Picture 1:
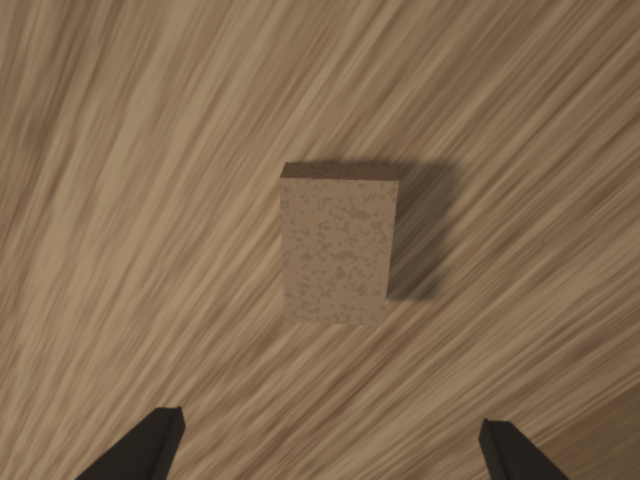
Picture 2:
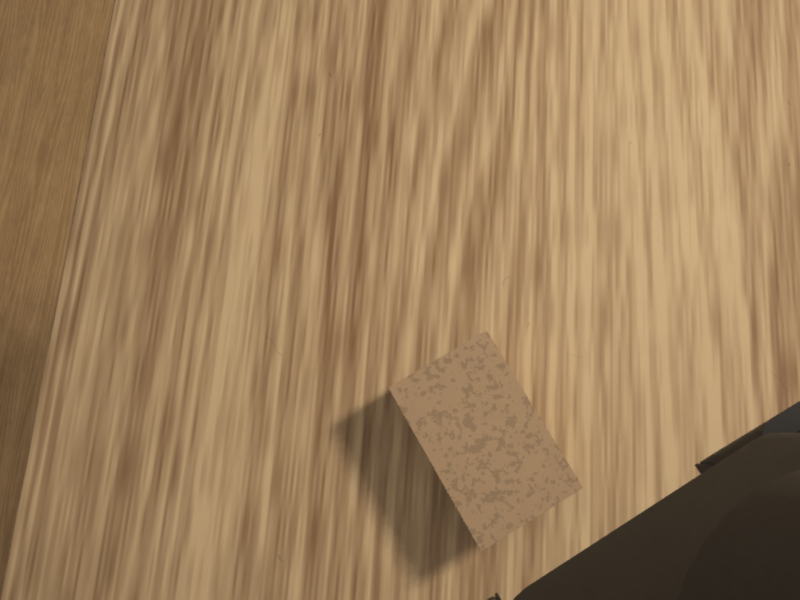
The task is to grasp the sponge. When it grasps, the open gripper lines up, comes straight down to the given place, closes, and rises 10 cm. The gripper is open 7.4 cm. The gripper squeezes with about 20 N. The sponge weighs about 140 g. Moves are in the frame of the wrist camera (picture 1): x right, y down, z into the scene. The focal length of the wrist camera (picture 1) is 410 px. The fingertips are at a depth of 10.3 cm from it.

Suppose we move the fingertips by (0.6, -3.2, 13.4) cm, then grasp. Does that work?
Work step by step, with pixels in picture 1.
Open fingertips: (271, 262) and (399, 265)
Their height above the table: 3.3 cm
Way in: clear.
Between the pads: nothing. They close 0.6 cm short of it.
Answer: No

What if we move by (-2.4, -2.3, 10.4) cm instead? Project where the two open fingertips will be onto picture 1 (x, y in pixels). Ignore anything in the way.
(204, 283) and (350, 287)

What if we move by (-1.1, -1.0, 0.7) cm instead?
(150, 368) and (428, 378)

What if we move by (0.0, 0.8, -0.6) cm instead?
(176, 458) and (490, 472)

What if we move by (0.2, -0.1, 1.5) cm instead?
(208, 390) and (467, 400)

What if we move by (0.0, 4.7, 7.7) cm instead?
(241, 448) and (411, 455)

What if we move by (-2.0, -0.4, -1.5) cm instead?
(67, 429) and (411, 443)

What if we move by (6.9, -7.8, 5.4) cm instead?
(411, 152) and (608, 155)

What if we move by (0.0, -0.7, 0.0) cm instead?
(184, 387) and (480, 399)
